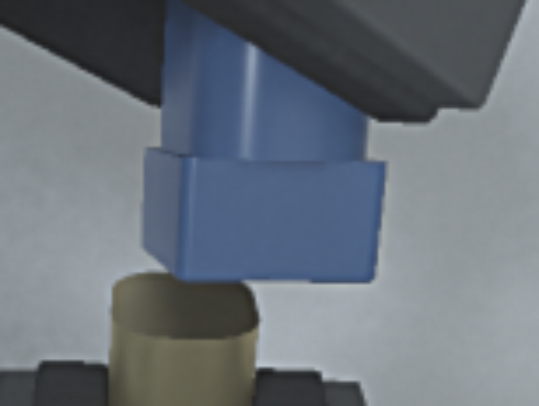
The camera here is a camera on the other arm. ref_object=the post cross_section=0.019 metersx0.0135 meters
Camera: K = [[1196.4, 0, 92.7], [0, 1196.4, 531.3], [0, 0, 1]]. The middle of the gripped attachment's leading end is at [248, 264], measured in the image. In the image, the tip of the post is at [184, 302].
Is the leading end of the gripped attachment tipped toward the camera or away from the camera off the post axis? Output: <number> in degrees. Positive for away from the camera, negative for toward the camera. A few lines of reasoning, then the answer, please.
If it were straight, the gripped attachment would be seen about 73° from end-on
It's seen about 83° from end-on
Its tail end leans 83 - 73 = 10° away from the camera, so its leading end points toward the camera
=> -10
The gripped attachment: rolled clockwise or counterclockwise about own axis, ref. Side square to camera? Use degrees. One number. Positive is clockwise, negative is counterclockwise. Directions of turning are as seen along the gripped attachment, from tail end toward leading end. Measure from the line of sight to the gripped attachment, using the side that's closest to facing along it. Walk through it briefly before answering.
Across its leading end, its midline runs from [156, 263] to [339, 265]
Square to the camera, that would run from [155, 260] to [343, 268]
So it's rolled about 13° counterclockwise
=> -13
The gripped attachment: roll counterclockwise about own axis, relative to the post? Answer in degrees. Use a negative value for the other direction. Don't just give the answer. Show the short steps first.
Across its leading end, its midline runs from [156, 263] to [339, 265]
Matched to the post, that would run from [155, 261] to [342, 267]
So it's rolled about 8° counterclockwise
=> 8
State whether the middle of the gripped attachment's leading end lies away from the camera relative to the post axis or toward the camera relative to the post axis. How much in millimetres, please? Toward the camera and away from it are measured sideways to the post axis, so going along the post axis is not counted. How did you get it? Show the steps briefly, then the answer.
Leading end at [248, 264], post at [184, 302]
Gap along the axis ≈ 2.8 mm
Pushed straight on, it lands at [246, 293]
Its miss has a component of 13.2 px away from the camera
Scale that way ≈ 3.47 px/mm
Offset = 13.2 / 3.47 = 3.8 mm
=> Away, 3.8 mm
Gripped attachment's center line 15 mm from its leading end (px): [260, 94]
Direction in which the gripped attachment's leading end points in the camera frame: [-0.03, 0.94, 0.34]
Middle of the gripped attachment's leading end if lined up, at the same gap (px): [186, 273]
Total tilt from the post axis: 10°
